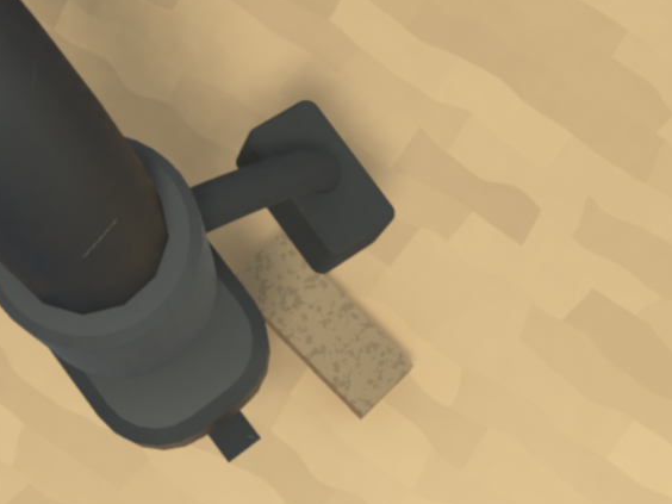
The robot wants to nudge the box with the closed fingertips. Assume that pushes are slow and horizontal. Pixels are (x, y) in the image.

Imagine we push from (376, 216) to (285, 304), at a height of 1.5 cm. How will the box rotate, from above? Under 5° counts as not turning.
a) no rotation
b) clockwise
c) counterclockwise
c
